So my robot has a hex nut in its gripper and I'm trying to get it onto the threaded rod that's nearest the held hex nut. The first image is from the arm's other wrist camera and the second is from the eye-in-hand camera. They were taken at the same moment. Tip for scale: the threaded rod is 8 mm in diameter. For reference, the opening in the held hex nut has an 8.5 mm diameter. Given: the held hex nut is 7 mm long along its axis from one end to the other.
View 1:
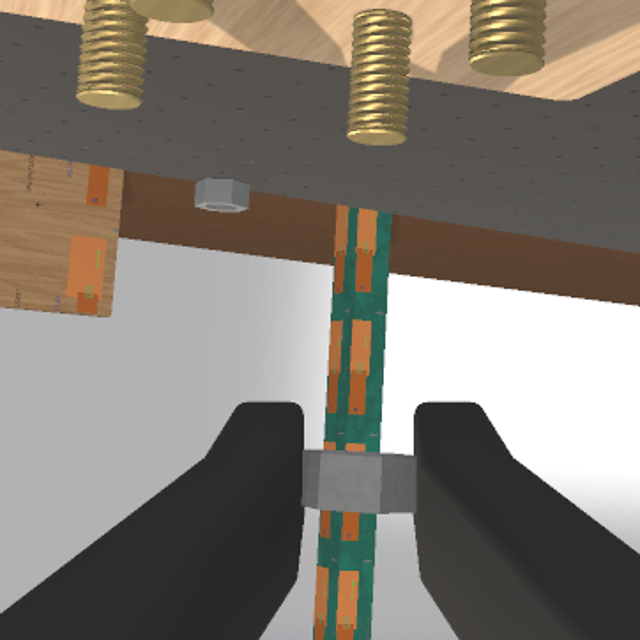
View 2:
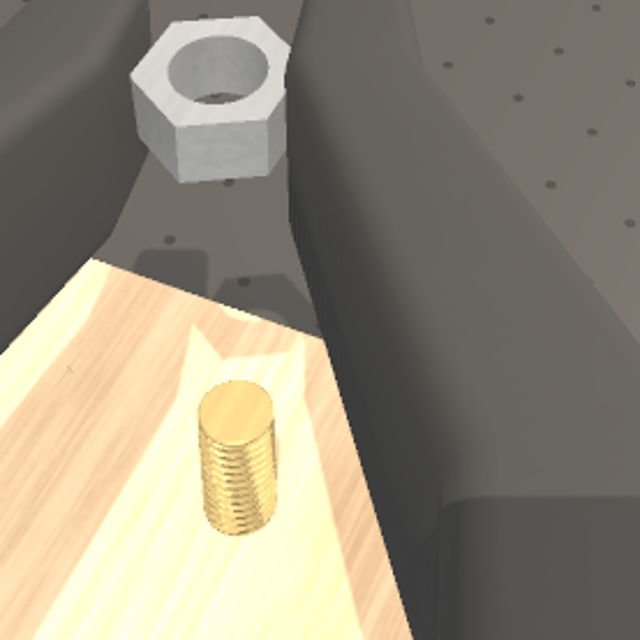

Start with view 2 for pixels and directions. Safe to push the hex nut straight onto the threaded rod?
Yes. It's lined up and straight, so guide it straight on.
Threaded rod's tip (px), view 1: [376, 138]
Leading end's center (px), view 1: [360, 452]
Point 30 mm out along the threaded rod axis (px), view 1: [364, 373]
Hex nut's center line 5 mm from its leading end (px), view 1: [358, 493]
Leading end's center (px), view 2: [221, 127]
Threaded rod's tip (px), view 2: [235, 410]
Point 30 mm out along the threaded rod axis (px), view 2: [224, 204]
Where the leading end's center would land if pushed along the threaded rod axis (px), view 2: [235, 409]
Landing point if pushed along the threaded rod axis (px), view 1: [376, 139]
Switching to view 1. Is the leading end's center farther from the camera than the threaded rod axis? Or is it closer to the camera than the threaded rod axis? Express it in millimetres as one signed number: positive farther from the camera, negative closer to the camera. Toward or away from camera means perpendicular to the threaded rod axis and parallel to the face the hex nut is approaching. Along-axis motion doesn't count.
0.1
